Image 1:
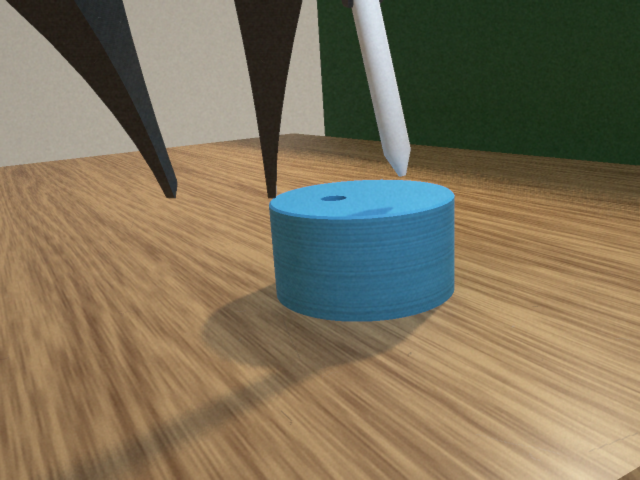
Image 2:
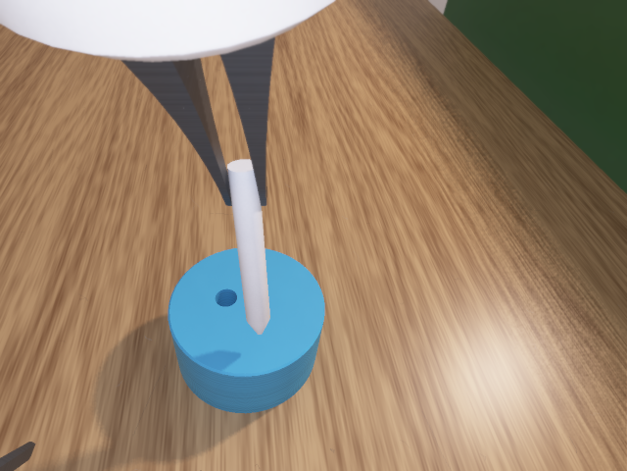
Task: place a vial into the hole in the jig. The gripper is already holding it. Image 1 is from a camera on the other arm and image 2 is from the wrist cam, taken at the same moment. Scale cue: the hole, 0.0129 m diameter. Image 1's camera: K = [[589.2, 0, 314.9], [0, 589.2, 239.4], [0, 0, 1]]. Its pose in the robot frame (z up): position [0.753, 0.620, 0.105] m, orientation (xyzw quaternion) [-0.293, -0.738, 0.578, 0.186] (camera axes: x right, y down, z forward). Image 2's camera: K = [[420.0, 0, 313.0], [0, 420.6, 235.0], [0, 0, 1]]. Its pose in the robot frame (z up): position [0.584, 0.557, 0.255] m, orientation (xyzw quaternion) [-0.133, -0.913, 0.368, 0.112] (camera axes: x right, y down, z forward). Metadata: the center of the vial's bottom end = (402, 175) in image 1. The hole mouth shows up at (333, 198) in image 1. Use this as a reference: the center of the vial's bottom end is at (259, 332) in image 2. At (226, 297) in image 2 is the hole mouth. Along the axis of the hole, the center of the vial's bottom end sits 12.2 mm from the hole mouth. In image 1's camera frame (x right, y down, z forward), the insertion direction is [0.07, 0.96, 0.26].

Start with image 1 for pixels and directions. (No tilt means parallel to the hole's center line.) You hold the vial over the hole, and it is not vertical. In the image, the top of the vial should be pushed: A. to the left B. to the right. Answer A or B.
B

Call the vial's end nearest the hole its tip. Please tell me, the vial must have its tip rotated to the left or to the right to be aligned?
To the left.

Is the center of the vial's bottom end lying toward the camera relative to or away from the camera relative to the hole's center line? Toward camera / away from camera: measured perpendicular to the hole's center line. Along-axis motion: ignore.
Toward

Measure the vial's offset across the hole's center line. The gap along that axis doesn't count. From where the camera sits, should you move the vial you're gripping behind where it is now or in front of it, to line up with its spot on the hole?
Behind

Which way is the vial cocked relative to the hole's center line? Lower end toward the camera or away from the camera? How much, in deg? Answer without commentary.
7 degrees toward
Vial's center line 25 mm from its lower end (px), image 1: (390, 121)
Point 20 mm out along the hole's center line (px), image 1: (331, 157)
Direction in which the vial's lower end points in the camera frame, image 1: [0.23, 0.97, 0.12]
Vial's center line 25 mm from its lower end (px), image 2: (256, 297)
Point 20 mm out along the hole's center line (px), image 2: (224, 276)
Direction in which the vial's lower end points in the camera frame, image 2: [0.00, 0.83, 0.56]
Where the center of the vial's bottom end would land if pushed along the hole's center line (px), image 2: (259, 344)
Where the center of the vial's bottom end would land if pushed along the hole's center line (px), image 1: (403, 202)
